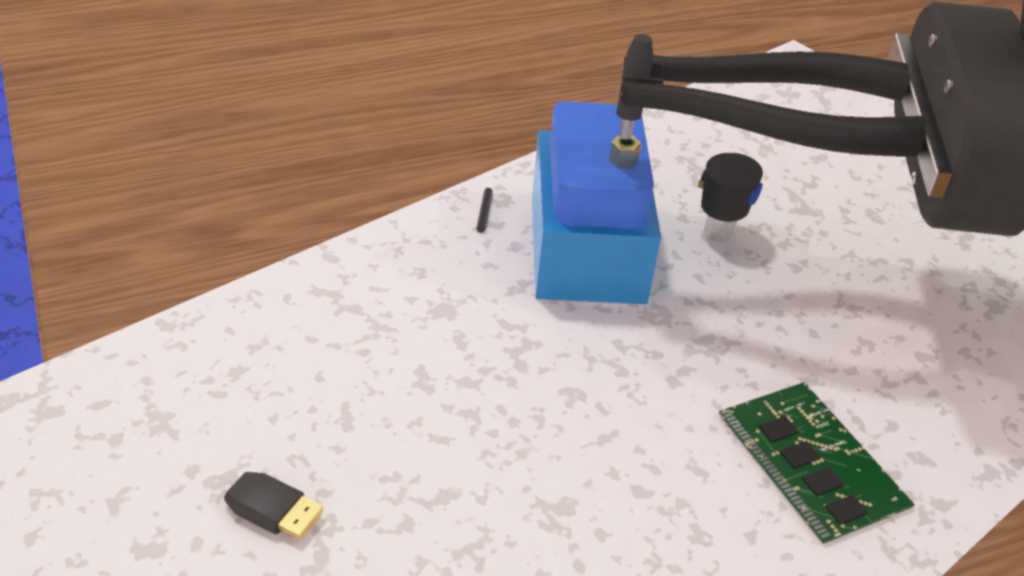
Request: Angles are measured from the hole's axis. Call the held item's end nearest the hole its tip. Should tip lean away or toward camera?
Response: away

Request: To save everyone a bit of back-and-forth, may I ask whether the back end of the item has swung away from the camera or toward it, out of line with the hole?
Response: Away

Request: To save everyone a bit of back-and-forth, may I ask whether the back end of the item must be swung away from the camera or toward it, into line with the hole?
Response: Toward

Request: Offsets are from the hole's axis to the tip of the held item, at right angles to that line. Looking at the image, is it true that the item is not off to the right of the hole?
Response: Yes
